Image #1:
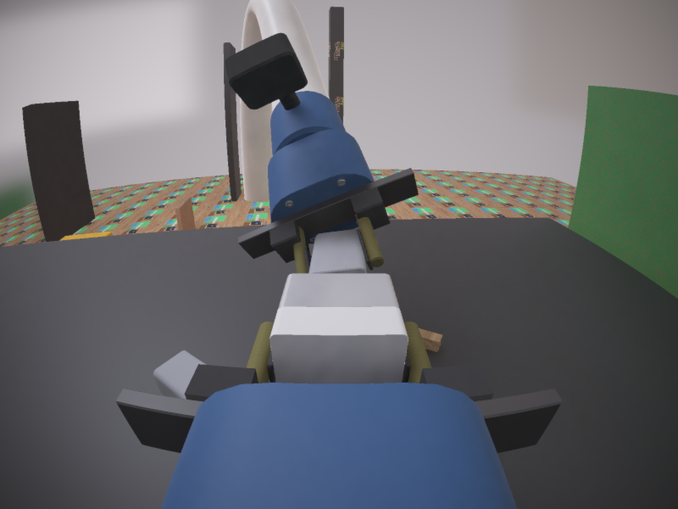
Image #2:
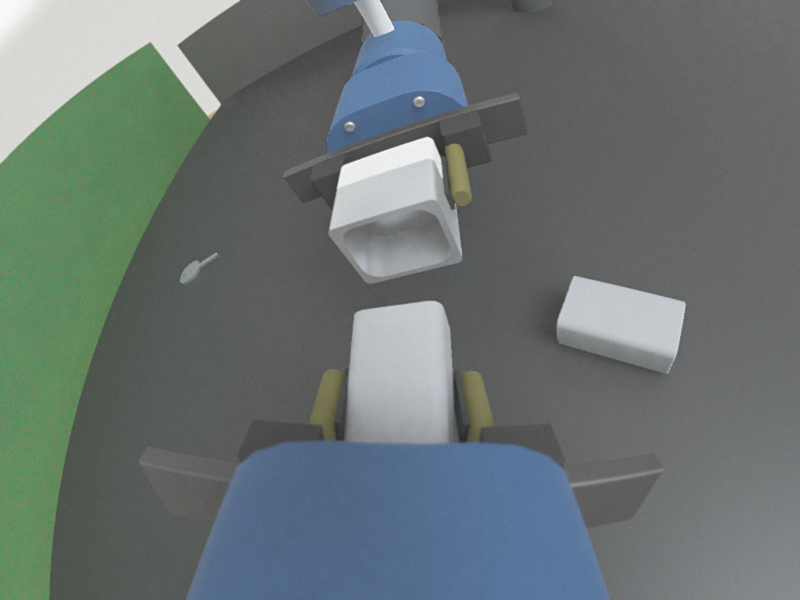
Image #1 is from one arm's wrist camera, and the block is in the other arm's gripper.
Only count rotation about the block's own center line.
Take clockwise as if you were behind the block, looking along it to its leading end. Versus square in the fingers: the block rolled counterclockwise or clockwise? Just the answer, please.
counterclockwise

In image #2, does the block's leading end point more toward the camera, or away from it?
away

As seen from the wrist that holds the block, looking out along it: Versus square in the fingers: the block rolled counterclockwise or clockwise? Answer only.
counterclockwise

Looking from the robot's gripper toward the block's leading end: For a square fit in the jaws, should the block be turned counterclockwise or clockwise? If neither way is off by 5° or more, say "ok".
clockwise

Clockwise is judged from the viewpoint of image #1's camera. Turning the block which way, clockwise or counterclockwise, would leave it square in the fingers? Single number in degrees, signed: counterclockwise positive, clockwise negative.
+14.9
